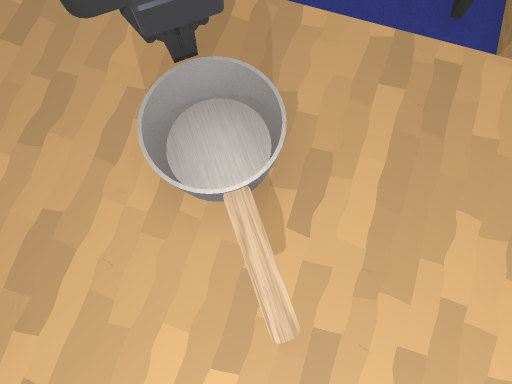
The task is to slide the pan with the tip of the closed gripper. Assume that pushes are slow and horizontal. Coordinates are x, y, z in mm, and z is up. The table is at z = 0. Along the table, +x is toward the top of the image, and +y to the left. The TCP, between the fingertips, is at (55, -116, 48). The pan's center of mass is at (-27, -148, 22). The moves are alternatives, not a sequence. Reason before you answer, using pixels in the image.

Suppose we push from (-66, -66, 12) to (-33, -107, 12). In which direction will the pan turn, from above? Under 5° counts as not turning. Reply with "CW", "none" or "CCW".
Center of mass: (219, 146)
Path: (127, 192) to (175, 156)
Looking along the push, its line passes 21 mm left of the center of mass.
Pushing on the left turns it clockwise.
Answer: CW

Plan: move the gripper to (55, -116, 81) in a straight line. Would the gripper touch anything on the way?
Path of the gripper's tip: (182, 48) to (173, 22)
Height above the table: 48 mm to 81 mm
Nothing is in the way.
Answer: No

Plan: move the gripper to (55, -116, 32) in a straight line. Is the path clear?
Path of the gripper's tip: (182, 48) to (185, 58)
Height above the table: 48 mm to 32 mm
Nothing is in the way.
Answer: Yes.
